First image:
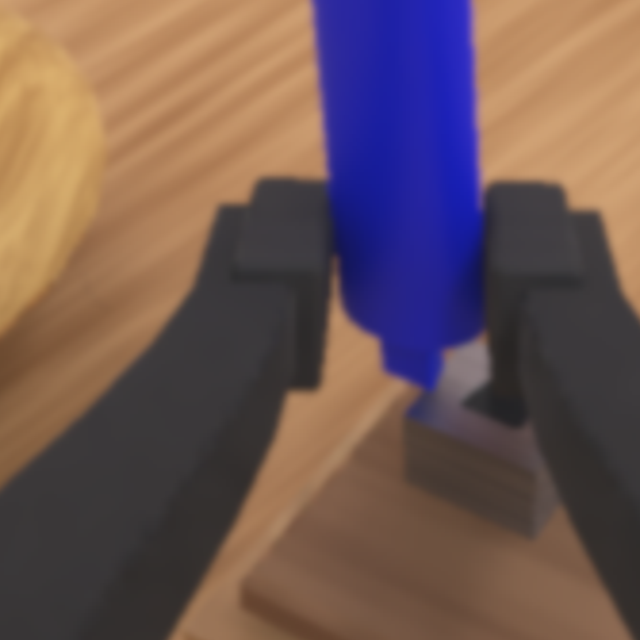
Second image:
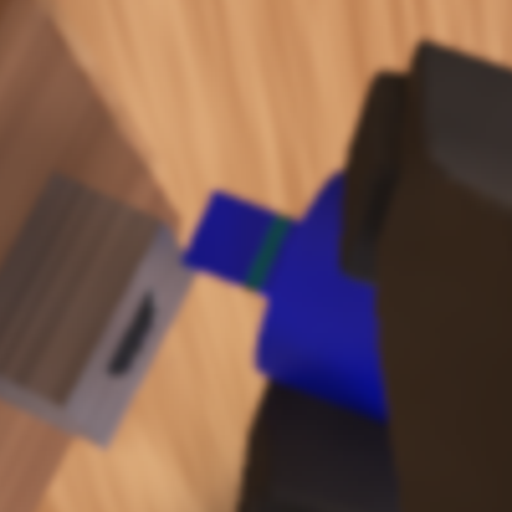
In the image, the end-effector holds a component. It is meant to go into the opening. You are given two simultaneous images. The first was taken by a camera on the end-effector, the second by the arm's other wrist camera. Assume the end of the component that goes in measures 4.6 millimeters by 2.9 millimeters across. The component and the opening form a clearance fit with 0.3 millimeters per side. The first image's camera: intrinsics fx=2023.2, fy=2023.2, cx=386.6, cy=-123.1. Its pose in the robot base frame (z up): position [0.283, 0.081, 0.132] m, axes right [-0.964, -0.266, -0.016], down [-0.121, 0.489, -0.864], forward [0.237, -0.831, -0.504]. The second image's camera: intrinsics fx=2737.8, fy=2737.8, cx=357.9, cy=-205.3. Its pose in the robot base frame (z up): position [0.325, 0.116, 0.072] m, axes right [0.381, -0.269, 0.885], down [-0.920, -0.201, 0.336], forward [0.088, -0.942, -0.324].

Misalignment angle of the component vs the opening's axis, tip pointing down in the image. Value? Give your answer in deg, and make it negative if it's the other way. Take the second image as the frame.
3

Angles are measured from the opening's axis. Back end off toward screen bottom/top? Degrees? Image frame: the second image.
Toward screen top, 3°

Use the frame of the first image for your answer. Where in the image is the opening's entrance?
(499, 402)

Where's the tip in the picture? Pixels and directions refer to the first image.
(416, 370)

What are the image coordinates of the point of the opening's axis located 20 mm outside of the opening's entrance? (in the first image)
(503, 190)

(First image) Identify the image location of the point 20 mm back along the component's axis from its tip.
(401, 153)

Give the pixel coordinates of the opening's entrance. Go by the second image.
(134, 337)

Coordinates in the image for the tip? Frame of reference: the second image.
(201, 232)

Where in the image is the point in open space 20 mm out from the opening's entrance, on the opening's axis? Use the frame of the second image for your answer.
(465, 491)

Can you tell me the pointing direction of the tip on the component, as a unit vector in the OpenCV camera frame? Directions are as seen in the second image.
[-0.91, -0.29, 0.30]

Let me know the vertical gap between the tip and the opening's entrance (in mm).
1.0

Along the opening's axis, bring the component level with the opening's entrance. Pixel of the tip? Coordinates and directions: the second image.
(185, 225)

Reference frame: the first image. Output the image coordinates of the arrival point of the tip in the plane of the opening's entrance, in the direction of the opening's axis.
(416, 380)

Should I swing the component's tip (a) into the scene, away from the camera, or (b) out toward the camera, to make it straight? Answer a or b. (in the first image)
a
